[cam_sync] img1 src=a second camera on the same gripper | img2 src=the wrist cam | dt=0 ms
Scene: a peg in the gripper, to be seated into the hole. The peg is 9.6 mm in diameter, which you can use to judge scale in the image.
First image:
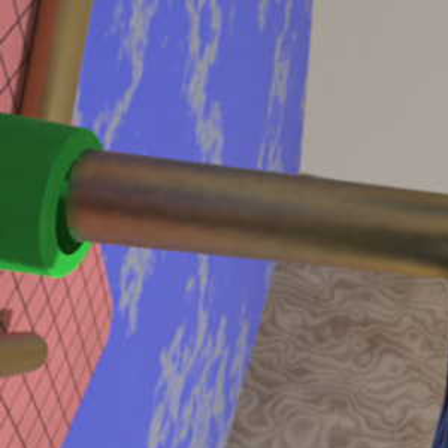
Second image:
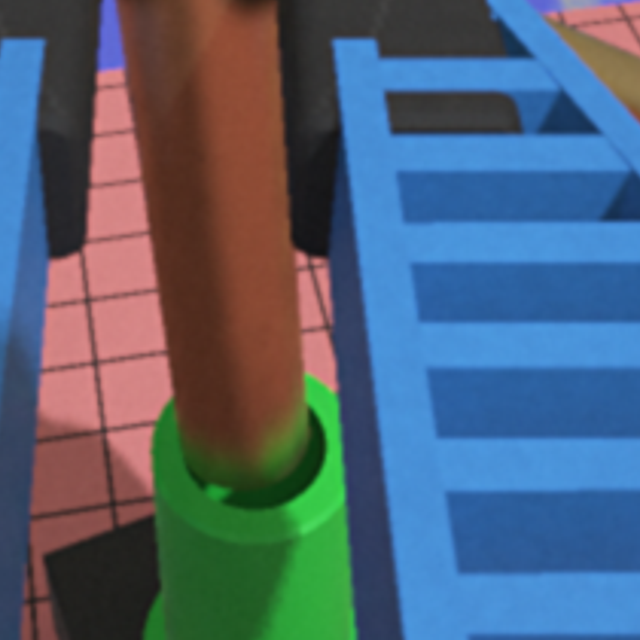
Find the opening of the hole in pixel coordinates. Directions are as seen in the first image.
[78, 203]
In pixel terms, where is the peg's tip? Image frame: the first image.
[85, 195]
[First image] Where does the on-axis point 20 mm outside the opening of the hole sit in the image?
[281, 238]
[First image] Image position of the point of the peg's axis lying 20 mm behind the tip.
[289, 218]
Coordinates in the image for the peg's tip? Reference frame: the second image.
[243, 433]
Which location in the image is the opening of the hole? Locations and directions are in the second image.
[254, 444]
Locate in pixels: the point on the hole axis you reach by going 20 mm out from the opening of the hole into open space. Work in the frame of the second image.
[251, 263]
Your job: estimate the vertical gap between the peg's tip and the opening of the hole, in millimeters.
0
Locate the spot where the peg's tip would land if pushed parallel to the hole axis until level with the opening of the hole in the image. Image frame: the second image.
[243, 436]
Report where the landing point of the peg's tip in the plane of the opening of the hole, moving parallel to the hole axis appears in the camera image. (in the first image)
[80, 194]
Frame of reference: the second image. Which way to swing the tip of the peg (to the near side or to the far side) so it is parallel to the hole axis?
Far side
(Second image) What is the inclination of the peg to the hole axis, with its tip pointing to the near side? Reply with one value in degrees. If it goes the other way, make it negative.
2
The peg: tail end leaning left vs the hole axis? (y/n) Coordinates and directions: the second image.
Yes
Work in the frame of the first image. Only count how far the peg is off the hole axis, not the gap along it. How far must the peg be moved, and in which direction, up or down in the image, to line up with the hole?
1 mm down
